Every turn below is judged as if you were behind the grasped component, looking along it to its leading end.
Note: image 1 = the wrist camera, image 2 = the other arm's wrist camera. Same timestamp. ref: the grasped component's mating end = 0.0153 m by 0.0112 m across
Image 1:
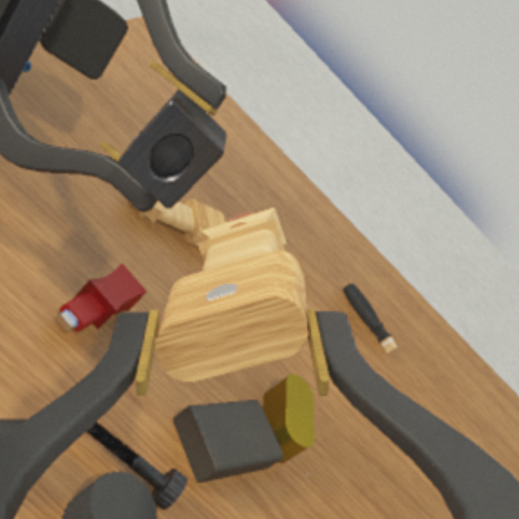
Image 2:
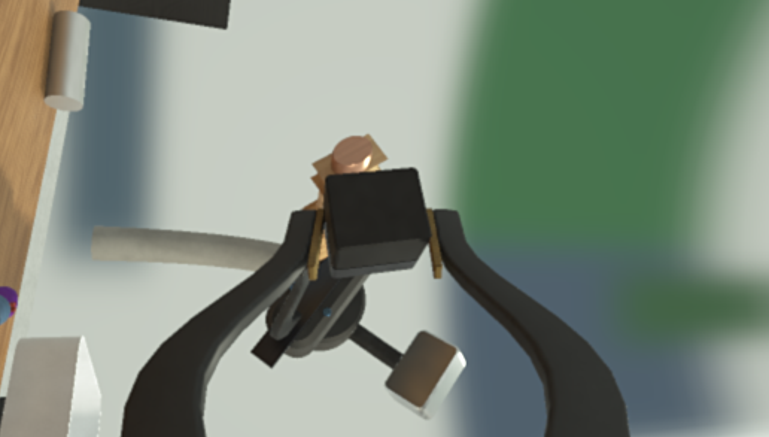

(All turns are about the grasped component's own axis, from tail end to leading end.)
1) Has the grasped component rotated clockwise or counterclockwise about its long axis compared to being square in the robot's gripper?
counterclockwise

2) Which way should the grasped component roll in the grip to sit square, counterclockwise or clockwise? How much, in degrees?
clockwise, 19°
